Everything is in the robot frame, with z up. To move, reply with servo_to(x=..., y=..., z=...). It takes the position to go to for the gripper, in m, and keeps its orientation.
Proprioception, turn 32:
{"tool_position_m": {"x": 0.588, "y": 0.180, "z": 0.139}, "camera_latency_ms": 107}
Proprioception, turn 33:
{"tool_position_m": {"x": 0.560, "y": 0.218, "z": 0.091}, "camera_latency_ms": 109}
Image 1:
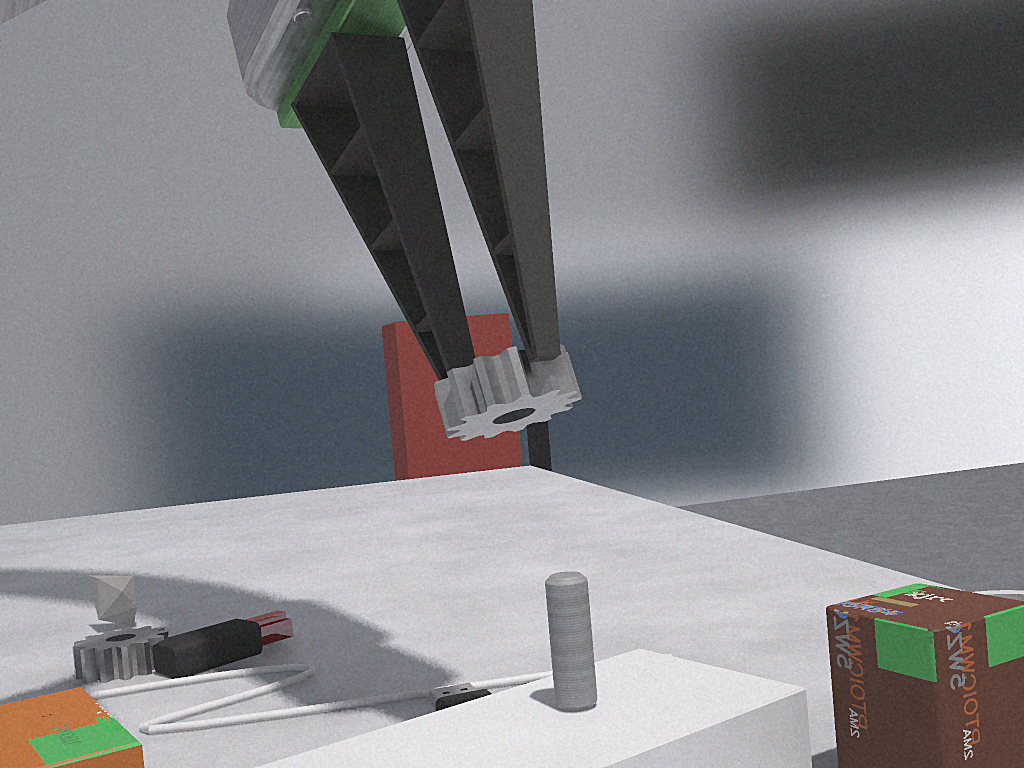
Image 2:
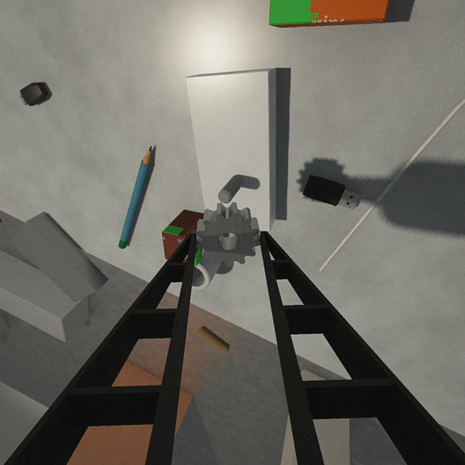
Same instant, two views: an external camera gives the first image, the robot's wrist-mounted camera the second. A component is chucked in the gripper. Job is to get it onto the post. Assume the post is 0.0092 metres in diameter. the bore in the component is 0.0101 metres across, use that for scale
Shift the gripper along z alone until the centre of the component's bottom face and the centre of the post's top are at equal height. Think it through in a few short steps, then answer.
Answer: Now at {"x": 0.560, "y": 0.218, "z": 0.091}
Move by {"x": 0.000, "y": 0.000, "z": -0.034}
x: 0.560 + 0.000 = 0.560
y: 0.218 + 0.000 = 0.218
z: 0.091 - 0.034 = 0.057
Answer: servo_to(x=0.560, y=0.218, z=0.057)

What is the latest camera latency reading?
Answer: 109 ms

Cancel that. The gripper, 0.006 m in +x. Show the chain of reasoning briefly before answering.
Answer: Now at {"x": 0.560, "y": 0.218, "z": 0.091}
Move by {"x": 0.006, "y": 0.000, "z": 0.000}
x: 0.560 + 0.006 = 0.566
y: 0.218 + 0.000 = 0.218
z: 0.091 + 0.000 = 0.091
Answer: servo_to(x=0.566, y=0.218, z=0.091)
